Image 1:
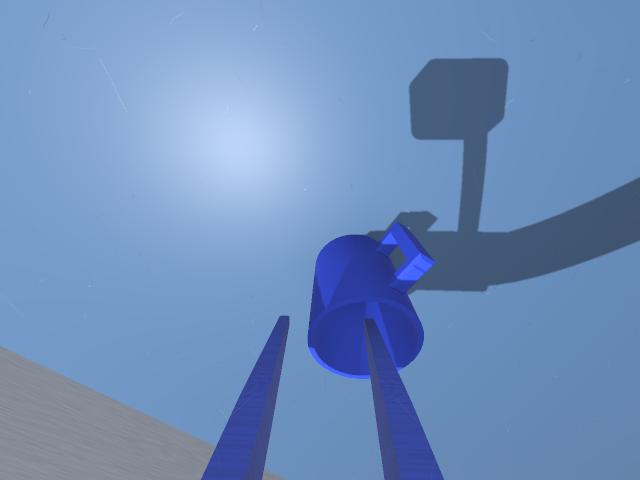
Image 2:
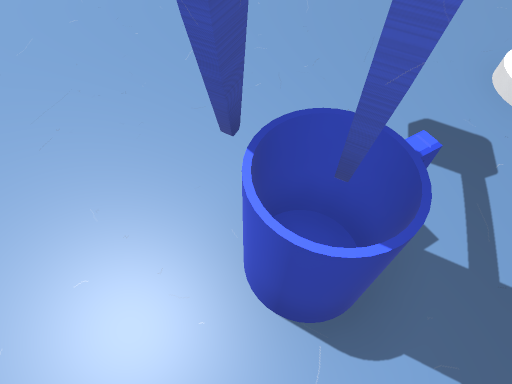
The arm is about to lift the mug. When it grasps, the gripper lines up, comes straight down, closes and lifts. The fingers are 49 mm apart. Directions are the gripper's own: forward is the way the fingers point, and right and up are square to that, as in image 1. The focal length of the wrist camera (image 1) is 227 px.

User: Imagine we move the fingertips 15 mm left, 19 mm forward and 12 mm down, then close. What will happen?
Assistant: It's held firmly, and lifts cleanly.

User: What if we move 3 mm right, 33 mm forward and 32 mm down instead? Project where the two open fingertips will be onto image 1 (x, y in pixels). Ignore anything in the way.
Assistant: (301, 318) and (359, 319)

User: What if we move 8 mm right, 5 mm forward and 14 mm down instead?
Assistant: (302, 328) and (372, 330)
